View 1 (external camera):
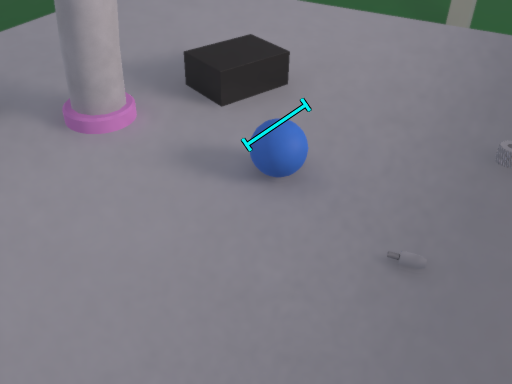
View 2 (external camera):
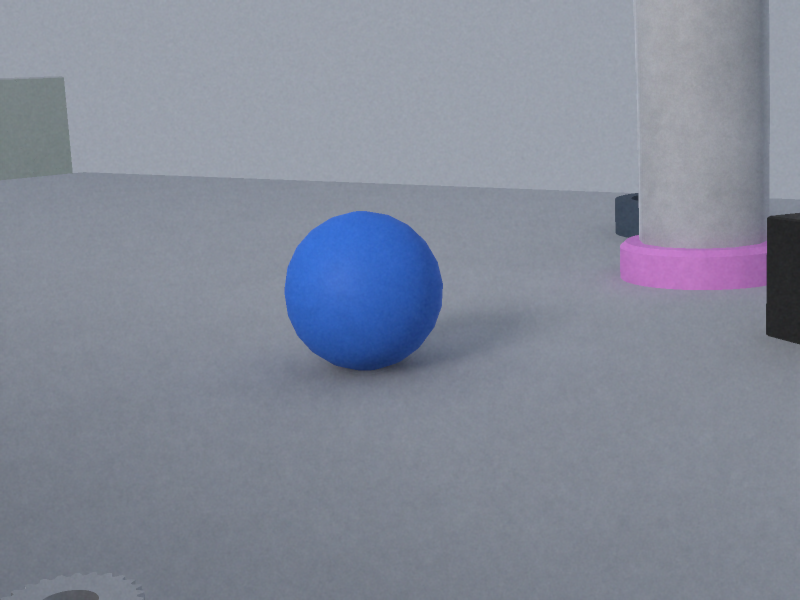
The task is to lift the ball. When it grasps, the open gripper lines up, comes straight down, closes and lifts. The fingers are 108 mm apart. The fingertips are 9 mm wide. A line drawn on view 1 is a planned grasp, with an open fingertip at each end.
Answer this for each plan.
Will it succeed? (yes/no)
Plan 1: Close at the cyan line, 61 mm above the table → no
